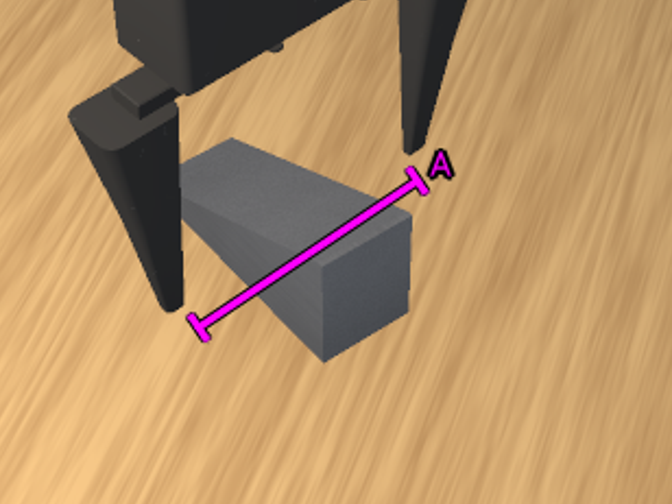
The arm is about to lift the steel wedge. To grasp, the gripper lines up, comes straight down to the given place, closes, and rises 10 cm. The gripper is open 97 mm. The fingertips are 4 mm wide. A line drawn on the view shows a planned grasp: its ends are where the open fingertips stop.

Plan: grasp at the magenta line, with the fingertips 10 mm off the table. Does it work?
Yes.
